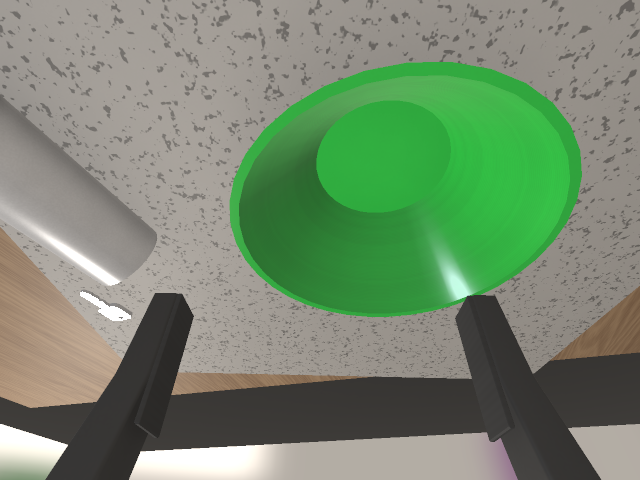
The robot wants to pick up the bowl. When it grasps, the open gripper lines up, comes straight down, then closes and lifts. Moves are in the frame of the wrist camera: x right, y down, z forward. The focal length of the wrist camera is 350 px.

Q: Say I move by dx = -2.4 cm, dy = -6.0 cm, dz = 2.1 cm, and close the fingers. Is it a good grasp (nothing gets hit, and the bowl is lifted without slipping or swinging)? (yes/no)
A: no
